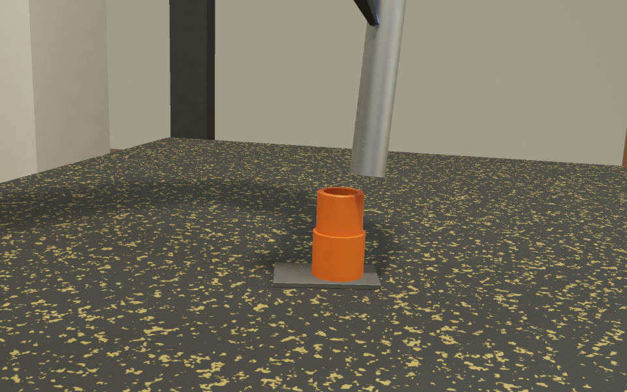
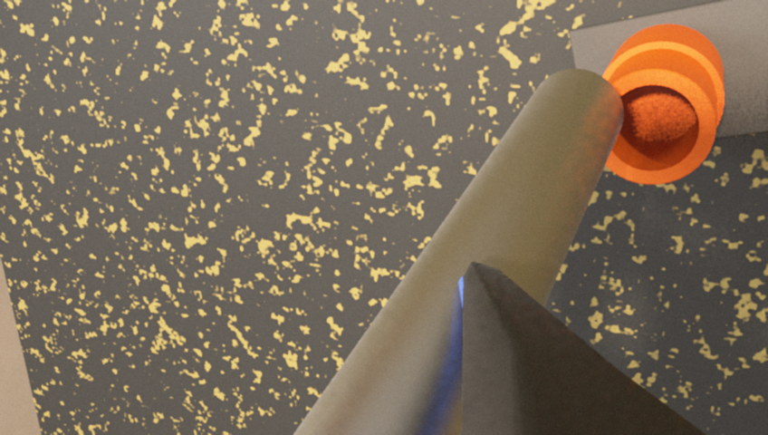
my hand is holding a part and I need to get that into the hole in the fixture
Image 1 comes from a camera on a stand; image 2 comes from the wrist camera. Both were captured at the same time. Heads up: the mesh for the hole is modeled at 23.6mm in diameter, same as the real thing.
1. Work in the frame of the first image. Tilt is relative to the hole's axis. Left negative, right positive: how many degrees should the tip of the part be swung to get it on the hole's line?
4°

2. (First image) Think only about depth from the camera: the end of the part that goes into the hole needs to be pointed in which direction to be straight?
Away from the camera

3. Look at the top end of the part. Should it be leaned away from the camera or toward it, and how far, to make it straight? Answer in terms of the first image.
Toward the camera, 7 degrees

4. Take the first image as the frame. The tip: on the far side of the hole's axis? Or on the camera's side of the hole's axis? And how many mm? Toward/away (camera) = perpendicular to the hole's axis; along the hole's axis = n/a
Camera's side, 9.1 mm

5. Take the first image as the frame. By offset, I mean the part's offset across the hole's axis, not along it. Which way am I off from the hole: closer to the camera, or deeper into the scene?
Closer to the camera.
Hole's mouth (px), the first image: (340, 191)
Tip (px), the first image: (367, 175)
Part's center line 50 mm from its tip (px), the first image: (376, 98)
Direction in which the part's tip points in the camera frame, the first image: [-0.11, 0.99, 0.09]
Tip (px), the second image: (576, 112)
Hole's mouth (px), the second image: (651, 128)
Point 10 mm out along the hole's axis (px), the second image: (648, 139)
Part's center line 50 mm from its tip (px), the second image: (523, 206)
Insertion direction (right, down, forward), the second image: [0.36, -0.37, 0.85]
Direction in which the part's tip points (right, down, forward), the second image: [0.40, -0.48, 0.78]
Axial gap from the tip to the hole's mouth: 13.6 mm
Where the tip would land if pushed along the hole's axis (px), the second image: (584, 99)
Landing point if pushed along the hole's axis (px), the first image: (366, 195)
